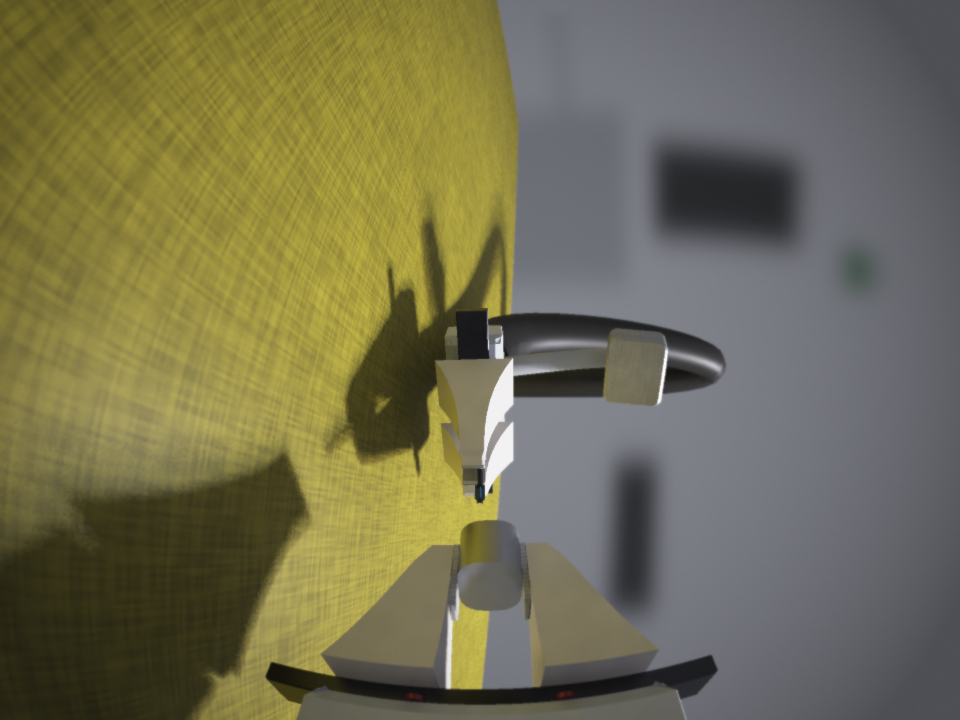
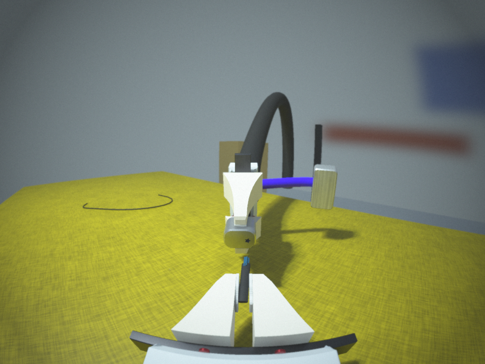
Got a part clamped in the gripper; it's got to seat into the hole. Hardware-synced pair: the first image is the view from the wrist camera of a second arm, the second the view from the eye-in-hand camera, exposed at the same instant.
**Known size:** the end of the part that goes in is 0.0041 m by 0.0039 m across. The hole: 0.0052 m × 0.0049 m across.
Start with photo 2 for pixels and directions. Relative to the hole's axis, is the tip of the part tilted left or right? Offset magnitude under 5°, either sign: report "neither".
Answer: neither

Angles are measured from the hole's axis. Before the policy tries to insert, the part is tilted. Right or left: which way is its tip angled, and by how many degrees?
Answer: Right, 1.6 degrees

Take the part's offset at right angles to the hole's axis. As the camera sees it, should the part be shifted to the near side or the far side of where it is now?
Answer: the near side

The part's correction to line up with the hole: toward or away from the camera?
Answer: Toward

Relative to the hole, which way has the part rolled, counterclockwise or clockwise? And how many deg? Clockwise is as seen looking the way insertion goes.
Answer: Unclear from this view: probably between 13.0° clockwise and 16.0° counterclockwise. A closer look or another angle would help.

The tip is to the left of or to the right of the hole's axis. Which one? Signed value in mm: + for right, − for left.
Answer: -0.3
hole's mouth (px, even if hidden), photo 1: (487, 532)
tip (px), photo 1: (479, 500)
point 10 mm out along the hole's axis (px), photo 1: (487, 513)
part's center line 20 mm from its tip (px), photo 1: (480, 471)
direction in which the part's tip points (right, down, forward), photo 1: [-0.01, 0.31, -0.95]
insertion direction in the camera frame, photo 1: [-0.01, 0.33, -0.94]
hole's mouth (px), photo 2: (247, 240)
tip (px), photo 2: (246, 257)
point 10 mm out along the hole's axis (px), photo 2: (247, 248)
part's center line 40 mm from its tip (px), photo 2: (242, 300)
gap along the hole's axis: 18.1 mm
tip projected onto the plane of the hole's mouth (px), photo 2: (247, 243)
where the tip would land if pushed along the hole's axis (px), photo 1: (479, 533)

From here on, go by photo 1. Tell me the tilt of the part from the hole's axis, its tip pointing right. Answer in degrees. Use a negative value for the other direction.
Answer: 0.1

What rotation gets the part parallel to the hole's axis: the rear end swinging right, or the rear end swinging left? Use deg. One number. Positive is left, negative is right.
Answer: -0.1
